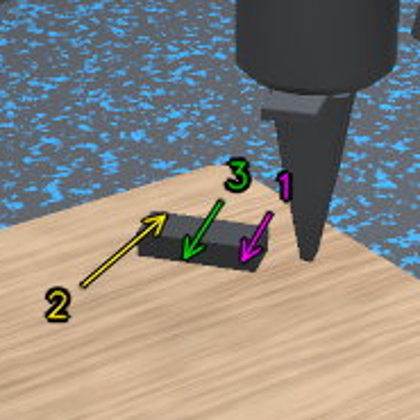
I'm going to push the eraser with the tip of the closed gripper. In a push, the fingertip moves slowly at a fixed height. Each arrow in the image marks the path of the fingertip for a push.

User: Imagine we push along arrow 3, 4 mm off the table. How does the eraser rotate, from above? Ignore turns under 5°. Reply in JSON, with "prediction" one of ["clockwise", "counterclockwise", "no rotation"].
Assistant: {"prediction": "counterclockwise"}
